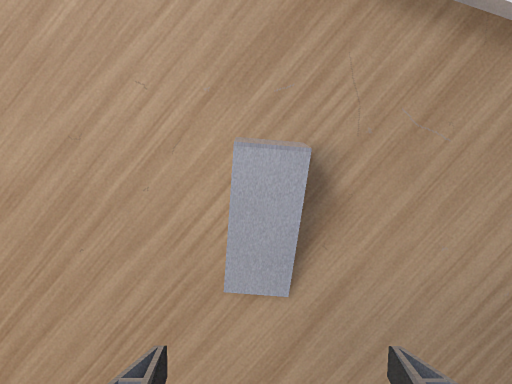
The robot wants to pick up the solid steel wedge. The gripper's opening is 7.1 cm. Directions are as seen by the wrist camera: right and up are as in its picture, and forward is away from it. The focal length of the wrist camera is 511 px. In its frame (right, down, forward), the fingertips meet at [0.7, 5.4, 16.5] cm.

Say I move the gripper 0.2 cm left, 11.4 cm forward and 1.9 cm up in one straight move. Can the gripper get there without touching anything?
Yes

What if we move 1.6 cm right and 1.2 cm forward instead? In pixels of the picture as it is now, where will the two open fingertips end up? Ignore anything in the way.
[220, 349] and [425, 349]

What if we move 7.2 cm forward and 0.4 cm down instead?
[194, 317] and [347, 318]

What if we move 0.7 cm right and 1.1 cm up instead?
[188, 326] and [408, 326]

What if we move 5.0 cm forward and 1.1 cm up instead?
[188, 295] and [357, 296]

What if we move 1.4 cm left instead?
[123, 360] and [343, 361]

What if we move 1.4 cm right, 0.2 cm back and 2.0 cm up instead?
[211, 298] and [434, 299]
